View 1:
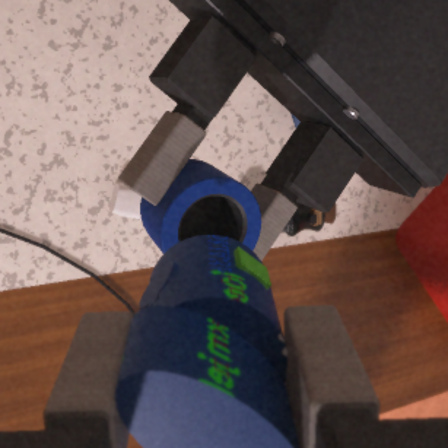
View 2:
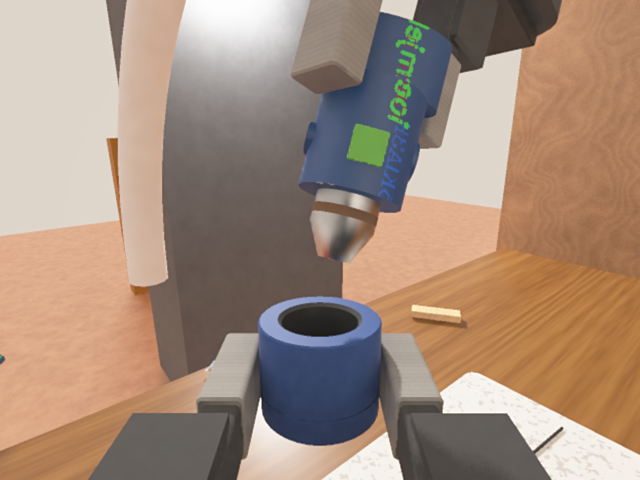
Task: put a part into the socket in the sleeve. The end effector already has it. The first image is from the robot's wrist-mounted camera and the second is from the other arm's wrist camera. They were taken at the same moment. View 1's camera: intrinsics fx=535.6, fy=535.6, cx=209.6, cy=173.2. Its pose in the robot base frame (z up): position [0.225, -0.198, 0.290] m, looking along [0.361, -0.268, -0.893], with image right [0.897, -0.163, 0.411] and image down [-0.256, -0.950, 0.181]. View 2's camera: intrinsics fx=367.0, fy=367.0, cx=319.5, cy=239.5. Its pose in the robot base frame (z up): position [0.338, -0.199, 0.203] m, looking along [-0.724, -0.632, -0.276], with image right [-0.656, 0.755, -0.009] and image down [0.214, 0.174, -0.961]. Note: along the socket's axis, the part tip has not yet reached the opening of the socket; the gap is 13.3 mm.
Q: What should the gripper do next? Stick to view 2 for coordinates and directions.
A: Swing the part's tail end 14 degrees left and 15 degrees closer to the camera, pivoting on its tip. Move the part 3.3 mm left and 6.2 mm closer to the camera. Then guide it straight in.
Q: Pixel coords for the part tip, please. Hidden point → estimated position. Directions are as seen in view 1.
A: (208, 259)
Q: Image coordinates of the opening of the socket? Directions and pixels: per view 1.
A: (213, 229)
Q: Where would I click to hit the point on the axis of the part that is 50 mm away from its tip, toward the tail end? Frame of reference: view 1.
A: (212, 390)
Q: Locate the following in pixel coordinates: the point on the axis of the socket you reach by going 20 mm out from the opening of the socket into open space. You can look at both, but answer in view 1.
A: (243, 256)
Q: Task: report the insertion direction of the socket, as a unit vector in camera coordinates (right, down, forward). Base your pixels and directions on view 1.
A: [-0.36, -0.24, 0.90]
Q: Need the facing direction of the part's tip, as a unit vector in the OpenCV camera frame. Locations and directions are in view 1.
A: [-0.02, -0.28, 0.96]
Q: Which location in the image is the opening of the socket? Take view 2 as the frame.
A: (319, 317)
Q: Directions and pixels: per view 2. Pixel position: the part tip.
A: (333, 259)
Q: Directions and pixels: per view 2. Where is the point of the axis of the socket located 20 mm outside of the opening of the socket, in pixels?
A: (319, 238)
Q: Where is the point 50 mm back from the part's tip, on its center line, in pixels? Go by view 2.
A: (380, 75)
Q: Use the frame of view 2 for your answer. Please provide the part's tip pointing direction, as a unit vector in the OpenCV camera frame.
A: [-0.25, 0.97, -0.04]
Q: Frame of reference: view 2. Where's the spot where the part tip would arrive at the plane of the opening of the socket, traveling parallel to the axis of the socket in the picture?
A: (333, 308)
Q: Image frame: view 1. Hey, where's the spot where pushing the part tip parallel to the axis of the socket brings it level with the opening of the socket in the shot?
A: (191, 241)
